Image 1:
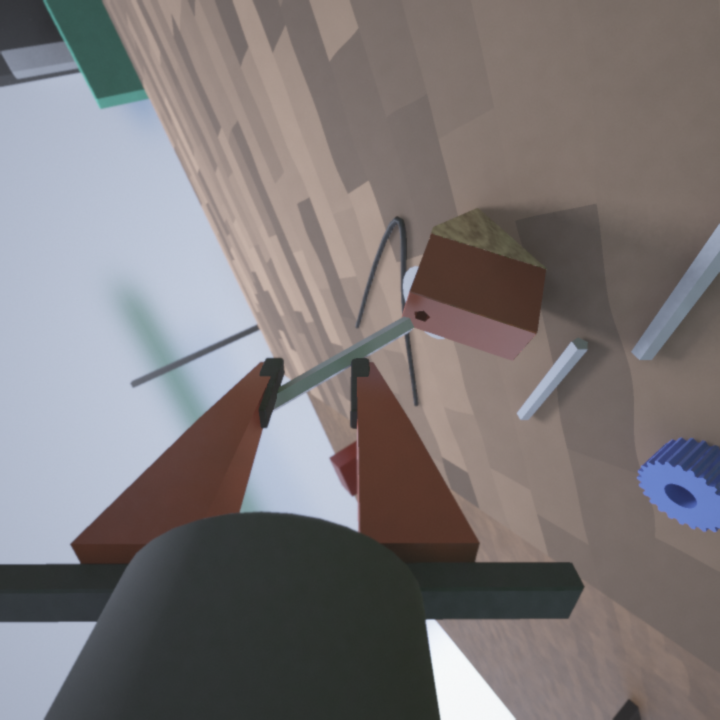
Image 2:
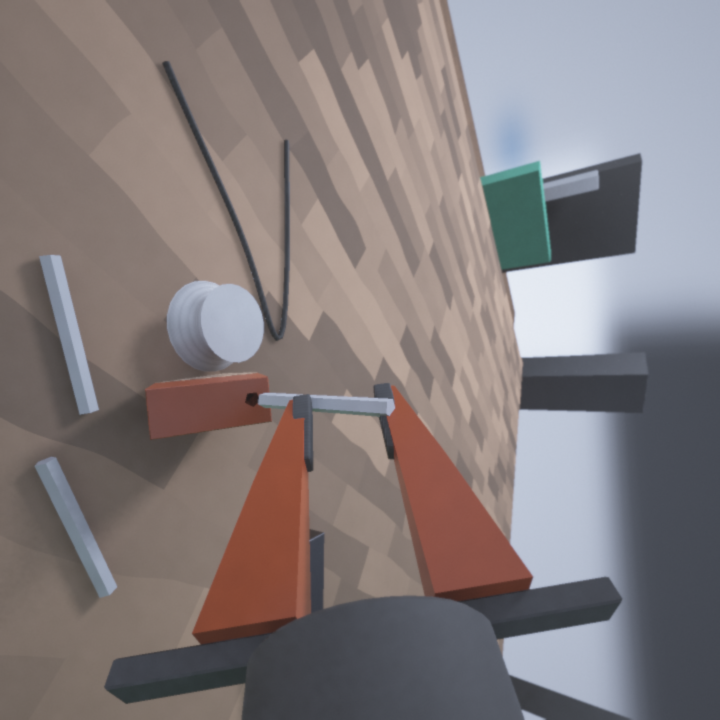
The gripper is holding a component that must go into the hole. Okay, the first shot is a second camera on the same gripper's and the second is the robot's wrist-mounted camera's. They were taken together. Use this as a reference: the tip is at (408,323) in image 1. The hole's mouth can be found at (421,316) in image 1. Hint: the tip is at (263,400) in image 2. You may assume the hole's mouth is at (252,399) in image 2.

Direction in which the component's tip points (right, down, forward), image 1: [0.80, -0.47, 0.37]
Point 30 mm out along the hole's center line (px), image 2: (260,406)
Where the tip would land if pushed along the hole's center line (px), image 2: (261,398)
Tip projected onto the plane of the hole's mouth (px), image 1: (412,312)
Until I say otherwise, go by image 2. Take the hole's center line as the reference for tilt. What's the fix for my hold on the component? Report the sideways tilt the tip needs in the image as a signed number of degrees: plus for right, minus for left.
34°
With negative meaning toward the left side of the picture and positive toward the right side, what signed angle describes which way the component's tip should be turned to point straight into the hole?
+34°
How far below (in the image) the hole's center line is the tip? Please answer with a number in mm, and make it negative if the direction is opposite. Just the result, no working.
0
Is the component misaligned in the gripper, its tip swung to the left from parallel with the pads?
Yes
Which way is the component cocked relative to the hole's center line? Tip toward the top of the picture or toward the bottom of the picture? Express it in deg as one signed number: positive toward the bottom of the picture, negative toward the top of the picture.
1
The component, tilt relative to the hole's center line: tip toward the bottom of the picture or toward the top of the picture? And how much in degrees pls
1° down
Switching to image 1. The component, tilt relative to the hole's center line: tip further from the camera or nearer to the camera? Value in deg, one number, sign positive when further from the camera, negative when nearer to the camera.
2
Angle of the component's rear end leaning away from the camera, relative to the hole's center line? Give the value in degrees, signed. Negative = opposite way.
-2
